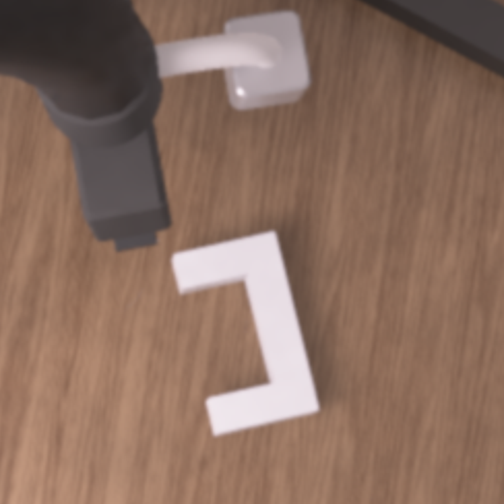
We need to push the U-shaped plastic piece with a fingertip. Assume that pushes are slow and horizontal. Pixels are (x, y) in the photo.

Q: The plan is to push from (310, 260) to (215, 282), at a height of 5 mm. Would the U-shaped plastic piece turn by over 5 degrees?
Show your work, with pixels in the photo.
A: In the photo, it goes mostly left.
The center of mass is at (256, 331).
The push's line passes above the center of mass.
Pushing left, above the center of mass, turns it counterclockwise.
Answer: Yes.
